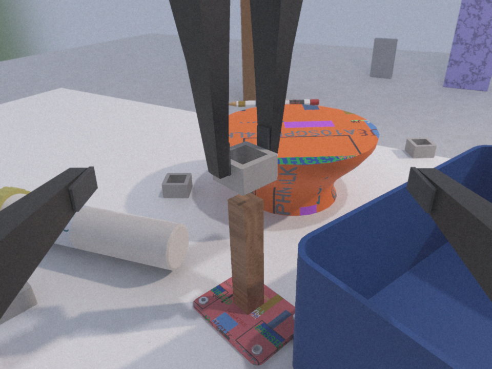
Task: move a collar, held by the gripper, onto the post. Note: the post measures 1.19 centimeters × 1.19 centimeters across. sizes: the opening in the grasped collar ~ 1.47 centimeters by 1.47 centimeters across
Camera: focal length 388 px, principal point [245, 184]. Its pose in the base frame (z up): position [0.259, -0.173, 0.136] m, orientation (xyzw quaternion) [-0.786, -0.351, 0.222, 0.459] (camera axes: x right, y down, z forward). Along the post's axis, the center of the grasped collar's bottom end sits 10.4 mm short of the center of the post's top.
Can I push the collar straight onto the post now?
Yes. It's lined up and straight, so guide it straight on.
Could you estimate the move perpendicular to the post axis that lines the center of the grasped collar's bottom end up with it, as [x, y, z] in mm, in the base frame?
[0.0, -0.2, 0.0]
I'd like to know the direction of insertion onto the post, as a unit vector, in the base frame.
[0.00, 0.00, -1.00]
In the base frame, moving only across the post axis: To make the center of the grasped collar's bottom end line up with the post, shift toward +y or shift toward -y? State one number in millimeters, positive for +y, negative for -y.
-0.2
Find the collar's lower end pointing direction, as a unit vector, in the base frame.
[0.00, 0.00, -1.00]
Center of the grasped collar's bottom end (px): [245, 179]
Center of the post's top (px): [245, 199]
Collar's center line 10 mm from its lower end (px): [244, 159]
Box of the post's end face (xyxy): [227, 190, 263, 209]
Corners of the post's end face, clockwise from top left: [227, 199], [246, 190], [263, 199], [244, 209]
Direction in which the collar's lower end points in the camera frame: [0.03, 0.88, 0.48]
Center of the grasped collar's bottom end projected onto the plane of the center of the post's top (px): [245, 199]
